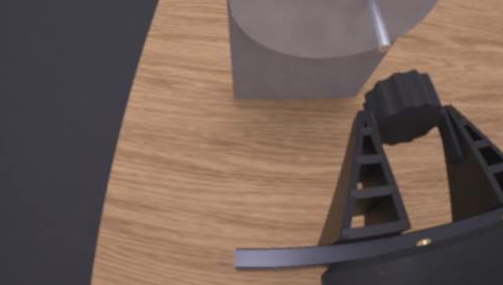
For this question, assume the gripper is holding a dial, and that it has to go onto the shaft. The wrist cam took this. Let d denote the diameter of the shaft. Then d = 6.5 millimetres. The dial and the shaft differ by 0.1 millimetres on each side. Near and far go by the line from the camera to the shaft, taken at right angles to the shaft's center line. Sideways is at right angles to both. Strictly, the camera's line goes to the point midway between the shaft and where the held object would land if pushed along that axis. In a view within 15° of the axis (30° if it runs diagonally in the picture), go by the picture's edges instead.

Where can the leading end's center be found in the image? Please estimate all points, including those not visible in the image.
(397,94)
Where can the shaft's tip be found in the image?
(384,48)
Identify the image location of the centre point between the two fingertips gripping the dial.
(405,112)
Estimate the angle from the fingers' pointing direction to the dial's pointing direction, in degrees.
0°
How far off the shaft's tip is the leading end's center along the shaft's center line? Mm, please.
24 mm
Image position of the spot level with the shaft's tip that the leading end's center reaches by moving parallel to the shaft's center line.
(385,46)
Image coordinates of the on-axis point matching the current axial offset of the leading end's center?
(396,95)
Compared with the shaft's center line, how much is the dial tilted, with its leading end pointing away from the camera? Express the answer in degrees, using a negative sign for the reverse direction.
11
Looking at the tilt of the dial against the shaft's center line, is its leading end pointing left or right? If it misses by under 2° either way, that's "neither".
Left
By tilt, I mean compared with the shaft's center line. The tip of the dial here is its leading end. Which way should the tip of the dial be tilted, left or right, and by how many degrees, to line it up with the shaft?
Right, 6 degrees
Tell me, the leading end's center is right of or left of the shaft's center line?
Right
